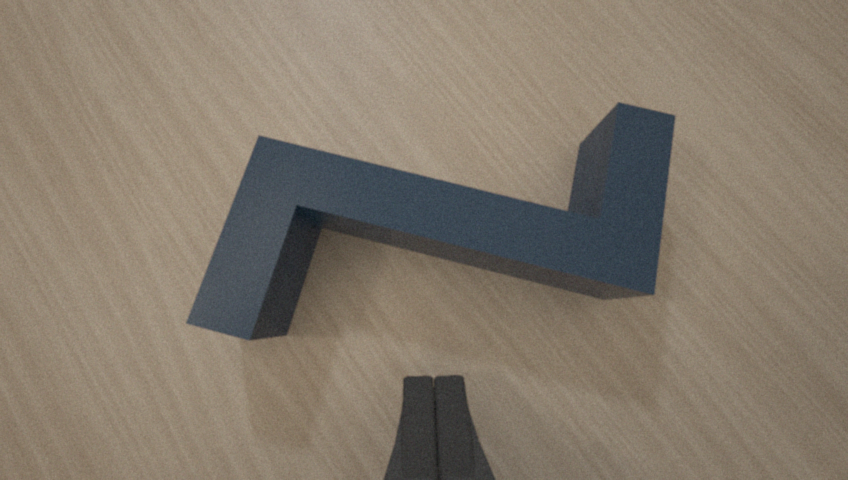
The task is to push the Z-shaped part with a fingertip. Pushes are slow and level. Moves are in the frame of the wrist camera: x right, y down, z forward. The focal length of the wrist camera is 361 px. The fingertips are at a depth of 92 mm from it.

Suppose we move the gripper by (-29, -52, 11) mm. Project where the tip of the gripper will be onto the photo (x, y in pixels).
(330, 190)

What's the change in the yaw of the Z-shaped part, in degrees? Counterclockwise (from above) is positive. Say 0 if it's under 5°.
-13
